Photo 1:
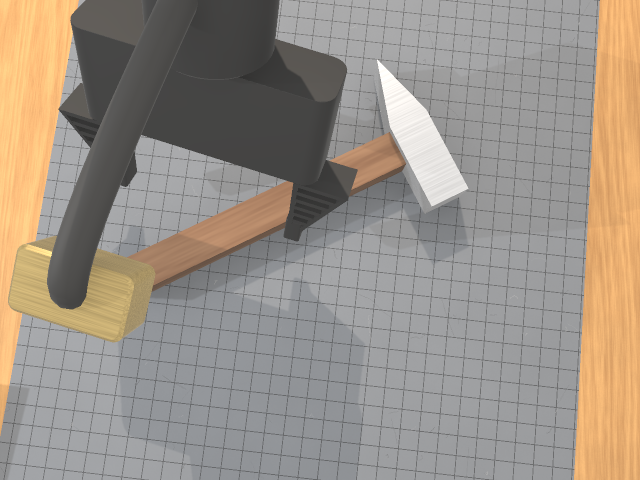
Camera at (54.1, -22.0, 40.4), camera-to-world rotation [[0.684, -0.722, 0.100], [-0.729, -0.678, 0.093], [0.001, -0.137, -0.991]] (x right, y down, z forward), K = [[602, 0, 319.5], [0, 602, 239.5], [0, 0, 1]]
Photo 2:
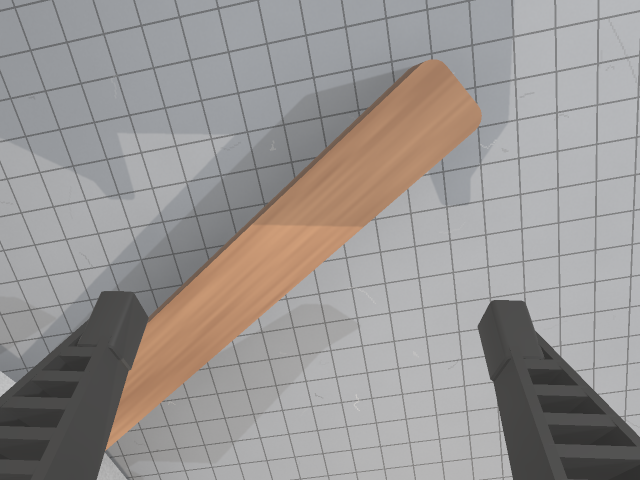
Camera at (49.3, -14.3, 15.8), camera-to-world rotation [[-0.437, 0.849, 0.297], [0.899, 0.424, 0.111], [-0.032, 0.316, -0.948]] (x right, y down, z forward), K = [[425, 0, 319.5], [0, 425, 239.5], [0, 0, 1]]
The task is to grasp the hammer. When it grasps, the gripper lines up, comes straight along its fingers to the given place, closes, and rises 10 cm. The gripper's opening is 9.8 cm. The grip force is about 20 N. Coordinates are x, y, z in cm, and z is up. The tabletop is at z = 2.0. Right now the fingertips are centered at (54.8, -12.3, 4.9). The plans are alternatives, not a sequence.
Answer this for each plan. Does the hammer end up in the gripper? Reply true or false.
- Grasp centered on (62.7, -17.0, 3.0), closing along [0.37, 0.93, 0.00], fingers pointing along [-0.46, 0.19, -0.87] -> true
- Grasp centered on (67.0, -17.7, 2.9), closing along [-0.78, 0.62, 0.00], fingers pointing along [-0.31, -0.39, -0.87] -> true
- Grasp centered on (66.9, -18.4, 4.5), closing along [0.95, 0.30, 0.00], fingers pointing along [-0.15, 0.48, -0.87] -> false
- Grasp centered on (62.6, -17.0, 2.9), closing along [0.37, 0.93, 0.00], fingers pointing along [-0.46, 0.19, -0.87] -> true
